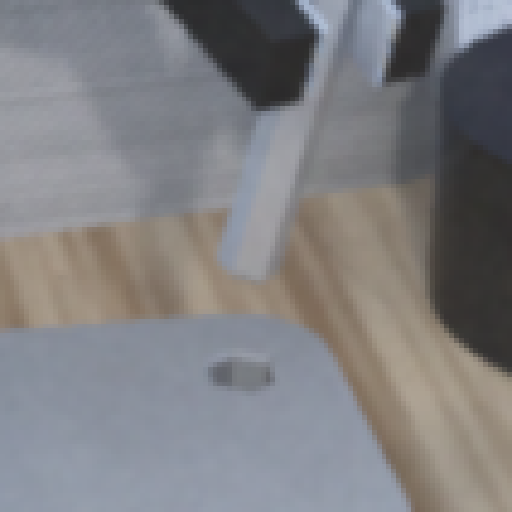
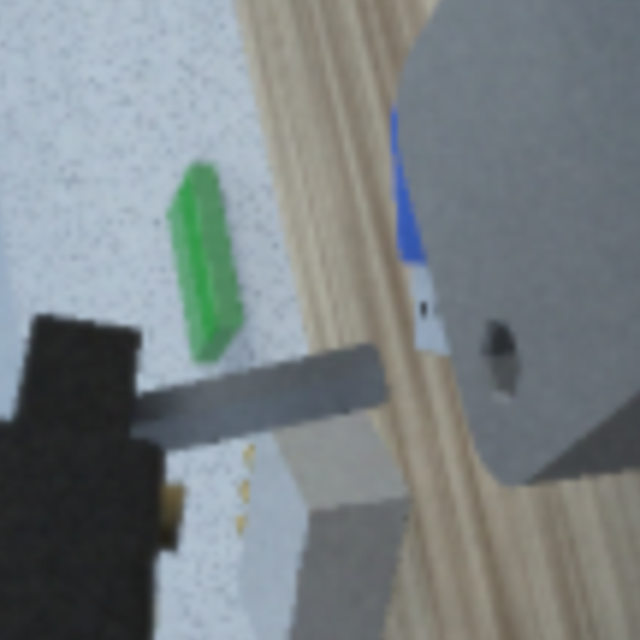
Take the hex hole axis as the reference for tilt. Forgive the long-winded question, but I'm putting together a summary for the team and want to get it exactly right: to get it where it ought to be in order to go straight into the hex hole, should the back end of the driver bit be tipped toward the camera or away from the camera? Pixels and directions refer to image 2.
Toward
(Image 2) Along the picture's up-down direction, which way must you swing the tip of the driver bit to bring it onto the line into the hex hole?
Downward
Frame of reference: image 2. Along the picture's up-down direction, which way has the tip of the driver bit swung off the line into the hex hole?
Upward
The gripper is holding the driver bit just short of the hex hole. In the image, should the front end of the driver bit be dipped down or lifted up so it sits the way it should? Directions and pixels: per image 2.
down
